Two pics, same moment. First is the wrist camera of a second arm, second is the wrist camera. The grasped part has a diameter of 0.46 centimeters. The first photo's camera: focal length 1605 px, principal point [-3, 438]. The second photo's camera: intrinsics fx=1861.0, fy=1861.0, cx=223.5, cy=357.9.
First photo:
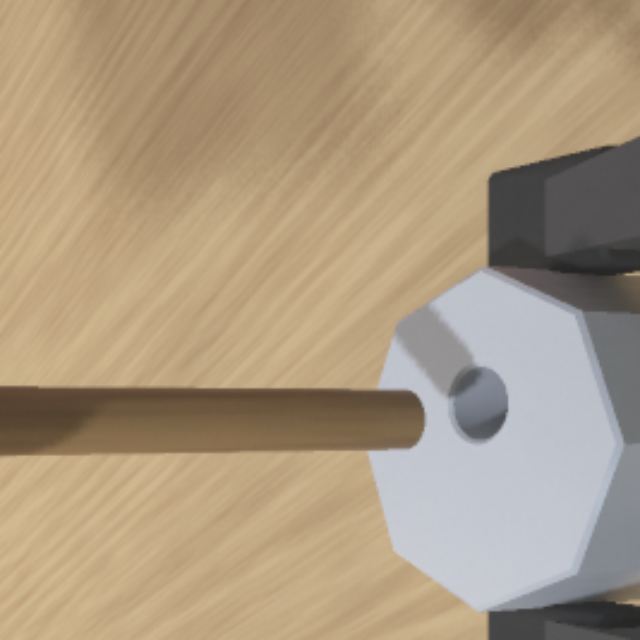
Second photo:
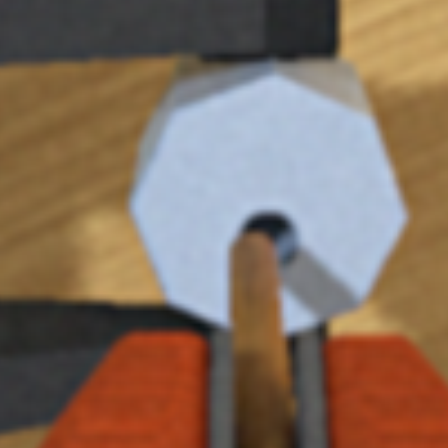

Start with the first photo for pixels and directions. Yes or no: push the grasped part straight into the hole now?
No. Move the grasped part 1.3 mm toward the top of the picture and 1.8 mm to the far side. Then guide it straight in.
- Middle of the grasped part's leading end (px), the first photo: [410, 419]
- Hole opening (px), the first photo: [477, 403]
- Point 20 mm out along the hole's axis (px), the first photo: [277, 401]
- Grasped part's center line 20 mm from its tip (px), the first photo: [192, 420]
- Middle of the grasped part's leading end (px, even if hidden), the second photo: [251, 253]
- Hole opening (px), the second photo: [268, 241]
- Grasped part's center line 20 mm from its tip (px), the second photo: [256, 321]
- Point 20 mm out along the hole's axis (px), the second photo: [273, 305]
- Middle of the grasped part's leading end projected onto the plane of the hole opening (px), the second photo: [250, 228]
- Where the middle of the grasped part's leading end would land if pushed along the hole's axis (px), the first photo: [494, 419]
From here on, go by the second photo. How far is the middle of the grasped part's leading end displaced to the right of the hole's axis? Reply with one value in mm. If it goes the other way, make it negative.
-1.6
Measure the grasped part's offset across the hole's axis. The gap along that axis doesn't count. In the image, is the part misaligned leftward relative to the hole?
Yes
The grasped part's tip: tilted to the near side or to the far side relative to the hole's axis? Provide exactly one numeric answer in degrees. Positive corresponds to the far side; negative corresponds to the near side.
0
